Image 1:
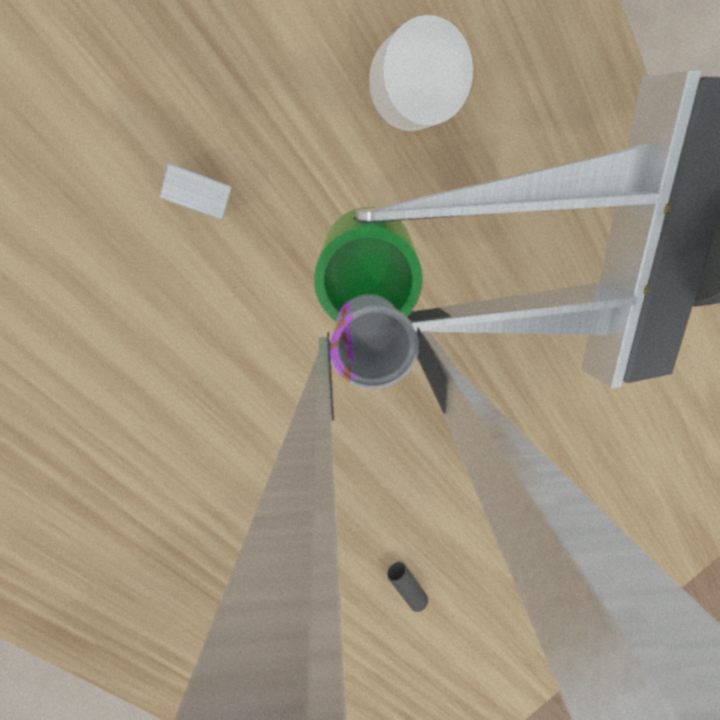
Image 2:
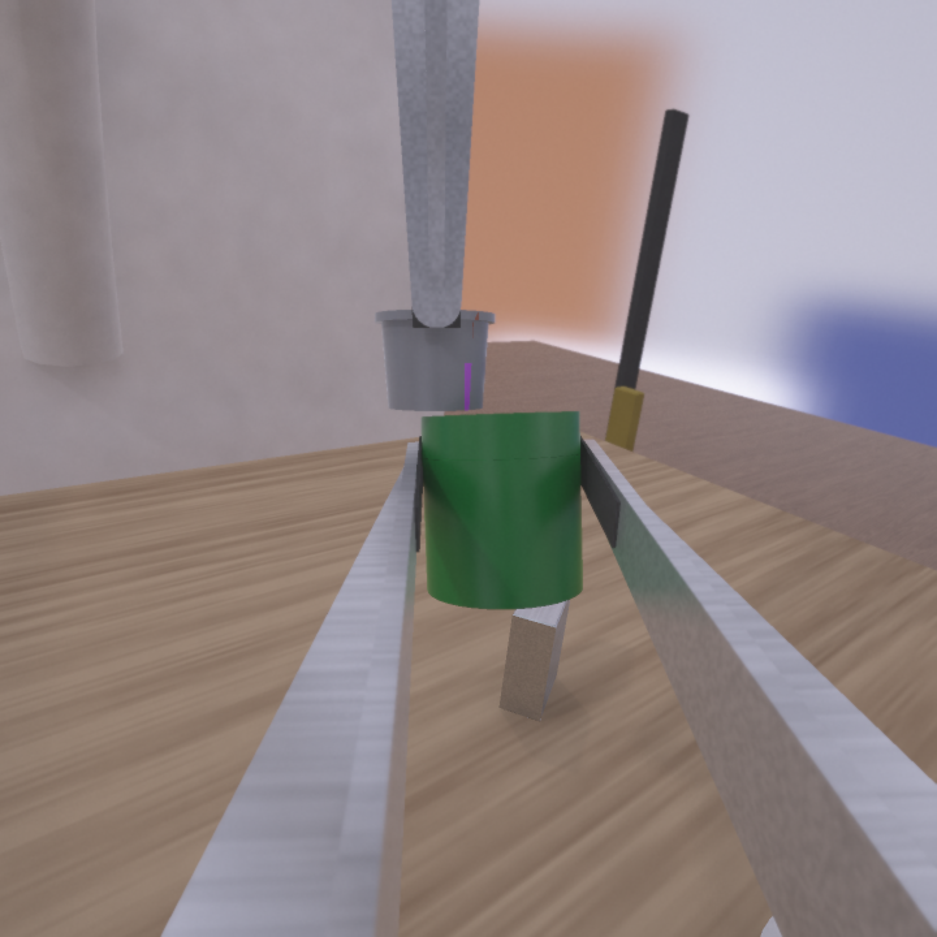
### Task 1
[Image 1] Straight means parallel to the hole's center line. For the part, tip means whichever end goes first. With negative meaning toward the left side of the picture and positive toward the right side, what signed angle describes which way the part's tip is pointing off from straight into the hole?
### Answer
-5.6°

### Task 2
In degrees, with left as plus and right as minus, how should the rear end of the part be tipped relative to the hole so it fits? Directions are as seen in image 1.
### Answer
+5.6°

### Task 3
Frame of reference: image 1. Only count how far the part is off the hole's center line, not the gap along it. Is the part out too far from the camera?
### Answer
Yes

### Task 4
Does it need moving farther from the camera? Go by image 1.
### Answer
No.

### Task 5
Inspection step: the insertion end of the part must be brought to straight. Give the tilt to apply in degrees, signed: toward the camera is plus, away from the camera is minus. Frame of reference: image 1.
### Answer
1.9°

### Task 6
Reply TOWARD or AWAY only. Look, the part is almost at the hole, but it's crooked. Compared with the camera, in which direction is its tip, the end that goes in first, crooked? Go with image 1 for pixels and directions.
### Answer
AWAY

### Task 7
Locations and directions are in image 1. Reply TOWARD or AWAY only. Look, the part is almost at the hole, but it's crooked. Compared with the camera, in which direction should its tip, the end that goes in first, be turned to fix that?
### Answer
TOWARD
